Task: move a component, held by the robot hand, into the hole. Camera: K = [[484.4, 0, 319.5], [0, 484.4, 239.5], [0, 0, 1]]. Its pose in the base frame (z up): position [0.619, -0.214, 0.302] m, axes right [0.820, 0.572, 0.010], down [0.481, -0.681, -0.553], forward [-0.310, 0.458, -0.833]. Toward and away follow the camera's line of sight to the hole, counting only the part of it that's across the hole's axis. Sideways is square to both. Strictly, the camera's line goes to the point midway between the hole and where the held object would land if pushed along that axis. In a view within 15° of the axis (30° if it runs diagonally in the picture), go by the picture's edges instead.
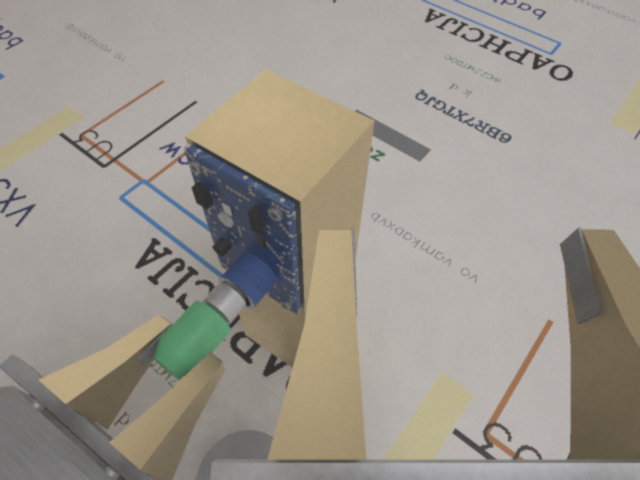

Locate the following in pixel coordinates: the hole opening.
[236, 293]
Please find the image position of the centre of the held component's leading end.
[235, 290]
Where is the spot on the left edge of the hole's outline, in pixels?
[222, 281]
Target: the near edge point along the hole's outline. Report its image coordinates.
[239, 289]
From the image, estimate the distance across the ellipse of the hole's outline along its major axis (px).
36 px
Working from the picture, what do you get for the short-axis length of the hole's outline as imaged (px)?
10 px
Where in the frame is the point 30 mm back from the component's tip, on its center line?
[184, 348]
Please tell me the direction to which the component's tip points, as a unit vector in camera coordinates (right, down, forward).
[0.57, -0.68, 0.46]
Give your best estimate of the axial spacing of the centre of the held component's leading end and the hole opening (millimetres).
0.2 mm
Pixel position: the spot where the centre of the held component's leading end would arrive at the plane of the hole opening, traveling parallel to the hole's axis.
[235, 290]
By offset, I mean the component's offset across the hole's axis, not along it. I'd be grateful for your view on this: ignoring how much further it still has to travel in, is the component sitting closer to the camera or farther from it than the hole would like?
closer
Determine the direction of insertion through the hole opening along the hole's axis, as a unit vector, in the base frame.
[0.00, 1.00, 0.00]
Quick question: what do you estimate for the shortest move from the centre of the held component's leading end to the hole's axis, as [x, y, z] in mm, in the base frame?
[-0.3, 0.0, -3.2]
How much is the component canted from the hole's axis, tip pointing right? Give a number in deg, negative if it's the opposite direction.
0
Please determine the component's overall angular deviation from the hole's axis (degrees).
0°
